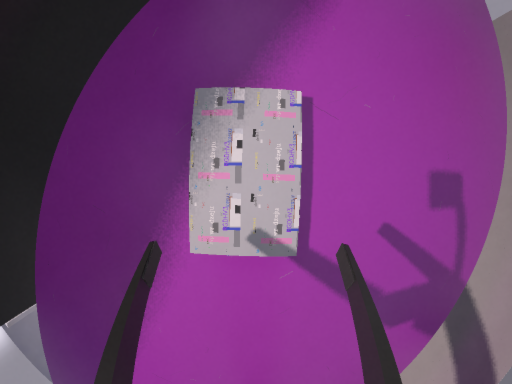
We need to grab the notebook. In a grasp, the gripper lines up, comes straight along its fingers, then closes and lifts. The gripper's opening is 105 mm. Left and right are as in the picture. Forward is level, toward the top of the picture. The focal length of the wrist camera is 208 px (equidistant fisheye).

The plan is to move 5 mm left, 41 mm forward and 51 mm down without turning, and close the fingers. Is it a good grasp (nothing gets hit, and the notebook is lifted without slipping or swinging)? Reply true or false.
true
